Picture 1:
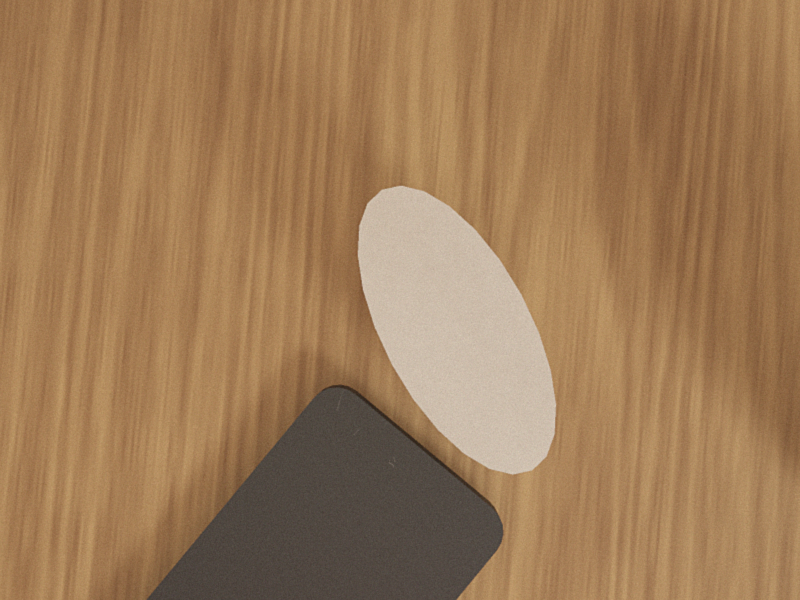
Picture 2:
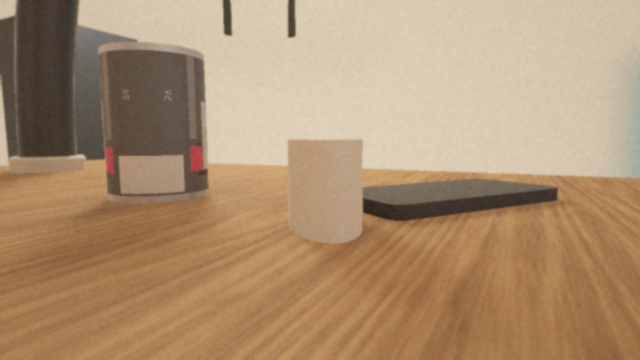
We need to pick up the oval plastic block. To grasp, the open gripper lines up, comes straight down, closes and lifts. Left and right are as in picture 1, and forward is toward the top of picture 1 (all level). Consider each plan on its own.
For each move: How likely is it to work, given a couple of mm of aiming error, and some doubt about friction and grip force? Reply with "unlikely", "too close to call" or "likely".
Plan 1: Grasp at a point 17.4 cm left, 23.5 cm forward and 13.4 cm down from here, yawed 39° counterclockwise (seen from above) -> unlikely
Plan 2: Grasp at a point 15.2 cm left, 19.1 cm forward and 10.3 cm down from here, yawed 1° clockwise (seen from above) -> unlikely
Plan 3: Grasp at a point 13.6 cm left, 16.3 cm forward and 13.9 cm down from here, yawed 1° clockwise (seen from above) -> likely
